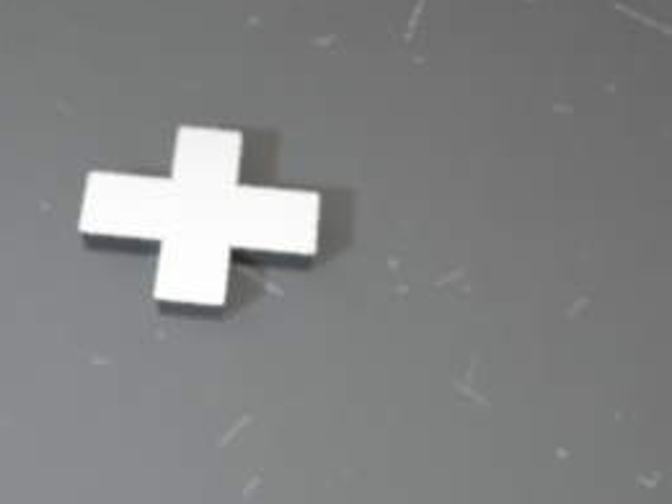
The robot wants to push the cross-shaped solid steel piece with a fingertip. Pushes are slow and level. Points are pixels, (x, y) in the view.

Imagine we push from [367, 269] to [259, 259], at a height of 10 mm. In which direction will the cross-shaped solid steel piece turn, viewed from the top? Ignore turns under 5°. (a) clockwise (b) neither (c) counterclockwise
a
